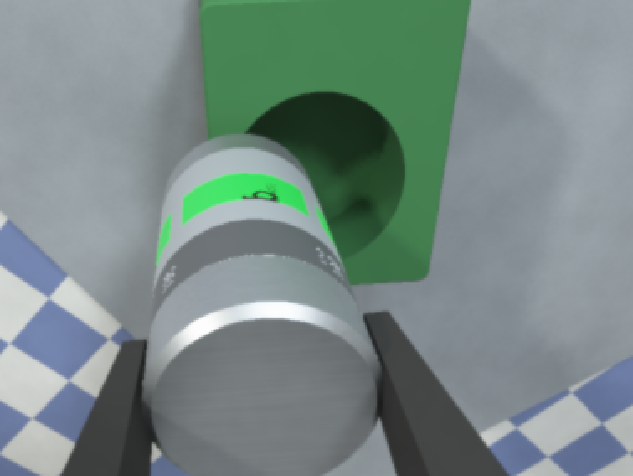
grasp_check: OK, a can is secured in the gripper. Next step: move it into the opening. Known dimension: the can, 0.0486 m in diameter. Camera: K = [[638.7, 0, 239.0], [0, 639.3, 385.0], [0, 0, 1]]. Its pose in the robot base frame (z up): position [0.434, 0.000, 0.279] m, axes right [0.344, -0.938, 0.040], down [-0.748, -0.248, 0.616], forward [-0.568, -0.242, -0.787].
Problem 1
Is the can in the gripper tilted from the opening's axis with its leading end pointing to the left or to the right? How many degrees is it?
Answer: Left, 1 degree
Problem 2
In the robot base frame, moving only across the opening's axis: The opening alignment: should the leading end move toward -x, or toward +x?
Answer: +x
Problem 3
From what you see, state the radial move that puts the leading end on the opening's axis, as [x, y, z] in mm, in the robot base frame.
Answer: [13.4, -22.4, 0.0]
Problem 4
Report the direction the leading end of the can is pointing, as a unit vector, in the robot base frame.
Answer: [-0.01, 0.01, -1.00]
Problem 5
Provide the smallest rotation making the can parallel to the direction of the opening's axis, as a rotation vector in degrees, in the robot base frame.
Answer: [-1, 0, 0]
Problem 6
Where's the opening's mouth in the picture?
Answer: (316, 186)
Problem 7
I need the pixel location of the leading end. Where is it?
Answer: (238, 209)
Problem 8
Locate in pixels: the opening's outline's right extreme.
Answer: (404, 163)
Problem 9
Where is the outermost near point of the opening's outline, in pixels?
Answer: (299, 94)
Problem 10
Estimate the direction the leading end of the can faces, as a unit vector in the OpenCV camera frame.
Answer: [-0.05, -0.61, 0.79]
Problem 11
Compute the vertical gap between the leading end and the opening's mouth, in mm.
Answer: 6.0 mm
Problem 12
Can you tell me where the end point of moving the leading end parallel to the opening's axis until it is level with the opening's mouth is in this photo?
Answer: (237, 202)
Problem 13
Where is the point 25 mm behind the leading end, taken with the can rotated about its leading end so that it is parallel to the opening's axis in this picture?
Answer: (241, 243)
